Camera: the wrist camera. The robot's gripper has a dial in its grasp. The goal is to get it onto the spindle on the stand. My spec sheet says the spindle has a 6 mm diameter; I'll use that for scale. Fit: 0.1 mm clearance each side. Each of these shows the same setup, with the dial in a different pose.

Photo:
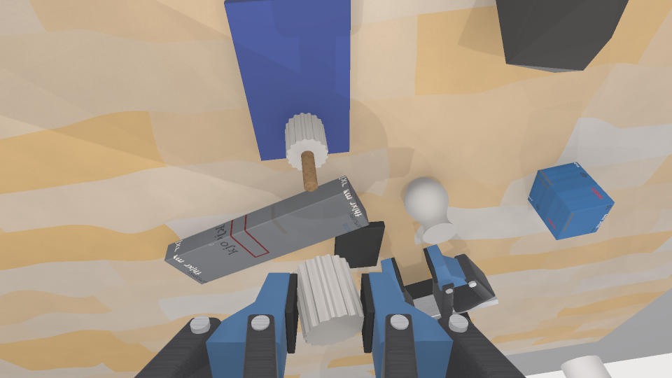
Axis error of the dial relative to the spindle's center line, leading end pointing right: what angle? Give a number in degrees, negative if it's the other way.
-7.3
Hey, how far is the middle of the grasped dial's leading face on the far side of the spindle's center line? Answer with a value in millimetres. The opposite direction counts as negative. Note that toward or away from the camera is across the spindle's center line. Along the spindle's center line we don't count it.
0
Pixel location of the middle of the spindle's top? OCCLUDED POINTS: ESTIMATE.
(311, 189)
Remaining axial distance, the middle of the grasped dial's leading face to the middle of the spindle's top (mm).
40 mm

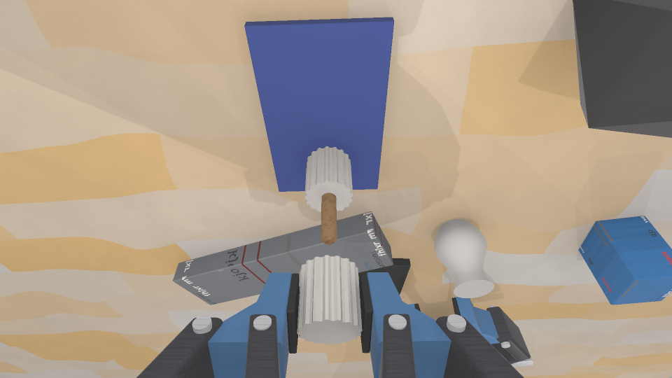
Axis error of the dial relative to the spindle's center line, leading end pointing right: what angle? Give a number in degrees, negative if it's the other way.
0.0
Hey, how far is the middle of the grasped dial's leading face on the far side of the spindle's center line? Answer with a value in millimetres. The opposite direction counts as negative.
0
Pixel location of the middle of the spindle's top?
(329, 242)
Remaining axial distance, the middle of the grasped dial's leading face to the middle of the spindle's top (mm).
12 mm

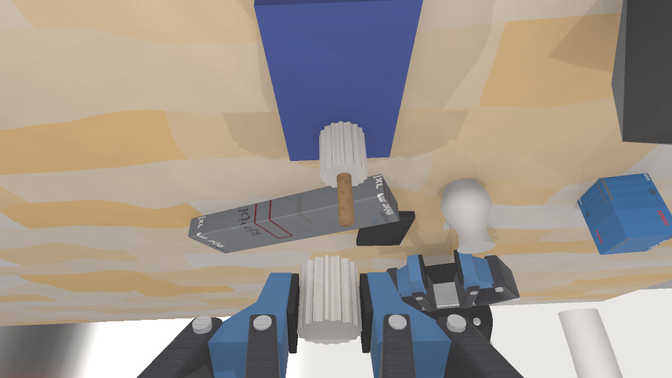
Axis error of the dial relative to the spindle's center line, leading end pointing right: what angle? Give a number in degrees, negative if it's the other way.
0.7
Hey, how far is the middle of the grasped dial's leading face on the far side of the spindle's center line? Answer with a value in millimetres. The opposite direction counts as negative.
-4
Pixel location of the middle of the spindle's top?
(346, 225)
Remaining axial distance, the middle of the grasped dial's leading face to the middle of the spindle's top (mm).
18 mm

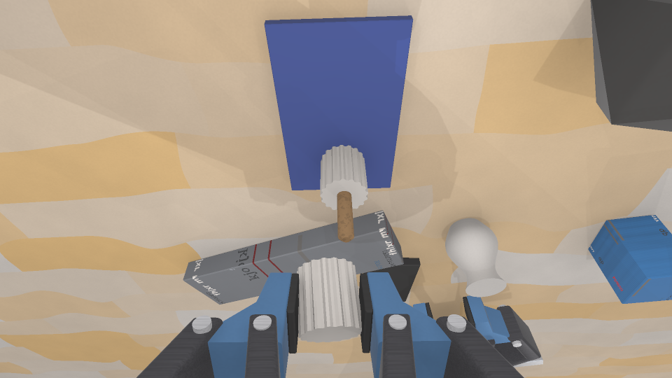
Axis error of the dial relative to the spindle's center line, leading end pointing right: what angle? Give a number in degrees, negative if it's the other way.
-4.1
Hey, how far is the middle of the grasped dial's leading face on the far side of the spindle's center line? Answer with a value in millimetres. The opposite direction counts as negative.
-1
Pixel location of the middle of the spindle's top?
(346, 239)
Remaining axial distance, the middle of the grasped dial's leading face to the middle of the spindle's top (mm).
13 mm

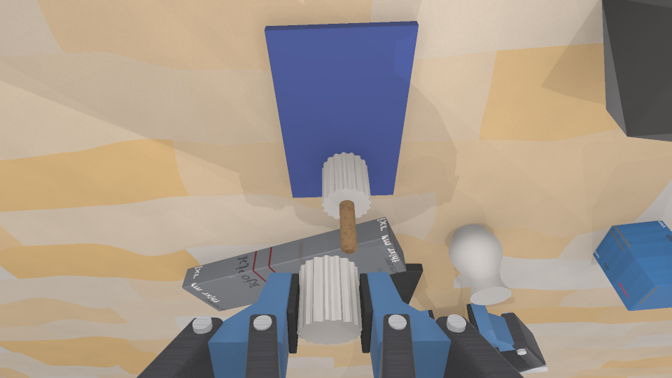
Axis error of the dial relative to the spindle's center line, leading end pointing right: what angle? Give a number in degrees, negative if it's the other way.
-0.7
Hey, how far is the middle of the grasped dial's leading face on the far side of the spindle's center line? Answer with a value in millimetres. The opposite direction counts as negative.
0
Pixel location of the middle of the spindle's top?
(349, 251)
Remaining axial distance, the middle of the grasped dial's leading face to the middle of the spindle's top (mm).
7 mm

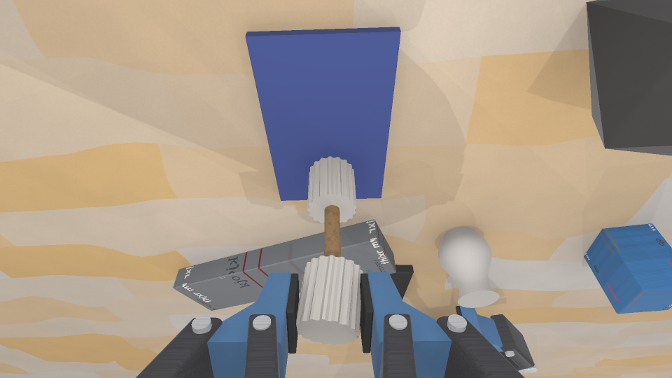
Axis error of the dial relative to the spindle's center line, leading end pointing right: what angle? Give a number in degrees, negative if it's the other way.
7.0
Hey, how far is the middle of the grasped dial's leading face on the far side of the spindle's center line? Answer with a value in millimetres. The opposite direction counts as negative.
-1
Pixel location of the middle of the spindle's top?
(332, 257)
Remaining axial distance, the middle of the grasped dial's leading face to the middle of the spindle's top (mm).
6 mm

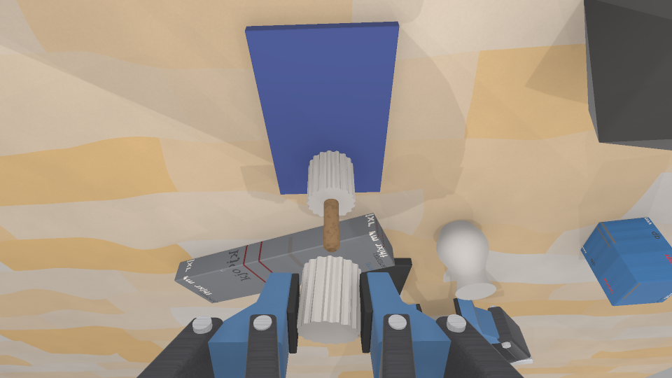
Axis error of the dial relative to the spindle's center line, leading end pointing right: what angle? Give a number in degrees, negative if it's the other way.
4.1
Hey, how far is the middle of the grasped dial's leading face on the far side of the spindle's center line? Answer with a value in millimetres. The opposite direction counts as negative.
-2
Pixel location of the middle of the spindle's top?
(331, 250)
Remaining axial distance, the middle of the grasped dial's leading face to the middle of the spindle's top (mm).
9 mm

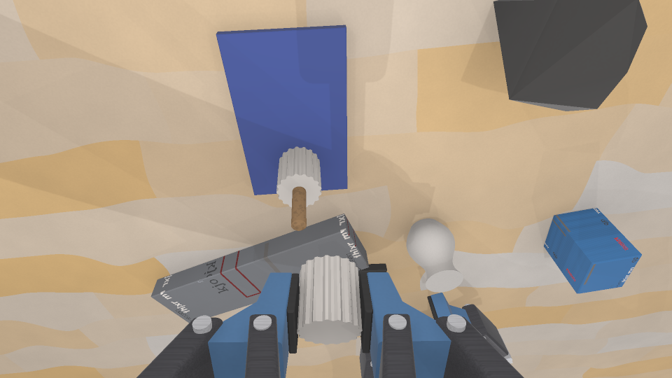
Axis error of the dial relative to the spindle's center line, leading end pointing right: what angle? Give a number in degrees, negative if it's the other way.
3.1
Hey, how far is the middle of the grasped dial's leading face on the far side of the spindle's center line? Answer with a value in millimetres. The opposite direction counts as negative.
-1
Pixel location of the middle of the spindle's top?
(298, 228)
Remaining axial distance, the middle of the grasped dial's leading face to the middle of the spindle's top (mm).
21 mm
